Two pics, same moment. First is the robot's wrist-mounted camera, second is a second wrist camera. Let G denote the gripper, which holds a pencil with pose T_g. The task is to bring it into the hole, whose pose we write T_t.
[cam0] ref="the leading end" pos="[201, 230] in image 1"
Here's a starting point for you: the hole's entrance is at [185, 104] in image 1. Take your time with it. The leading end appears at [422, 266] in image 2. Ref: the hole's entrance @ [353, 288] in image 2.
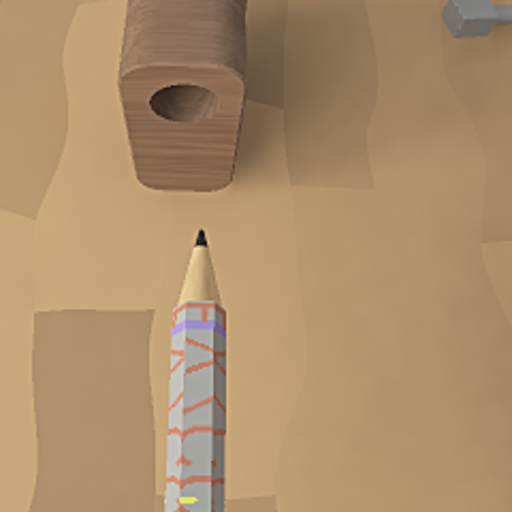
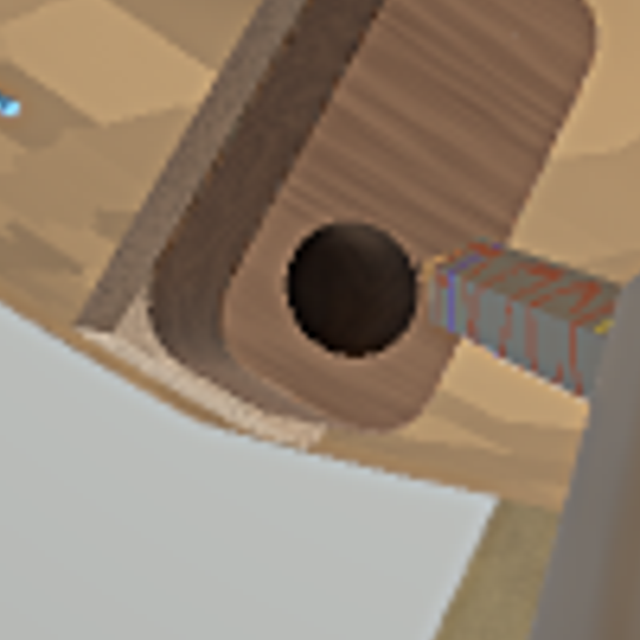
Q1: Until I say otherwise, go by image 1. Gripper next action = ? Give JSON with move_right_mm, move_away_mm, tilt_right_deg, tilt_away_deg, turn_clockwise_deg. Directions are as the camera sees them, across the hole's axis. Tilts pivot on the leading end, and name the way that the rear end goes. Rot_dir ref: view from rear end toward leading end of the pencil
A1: {"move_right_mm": -4.6, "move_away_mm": 0.3, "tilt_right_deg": 0, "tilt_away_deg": 11, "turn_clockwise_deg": 0}
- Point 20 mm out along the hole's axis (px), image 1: [181, 181]
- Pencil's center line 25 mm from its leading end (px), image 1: [199, 343]
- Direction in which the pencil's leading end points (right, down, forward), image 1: [0.03, -0.91, 0.41]
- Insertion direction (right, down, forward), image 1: [0.03, -0.97, 0.23]
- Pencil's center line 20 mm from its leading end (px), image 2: [489, 296]
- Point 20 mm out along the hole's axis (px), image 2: [418, 287]
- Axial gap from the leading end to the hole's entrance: 32 mm
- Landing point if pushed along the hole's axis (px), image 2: [319, 271]
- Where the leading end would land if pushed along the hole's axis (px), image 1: [205, 104]
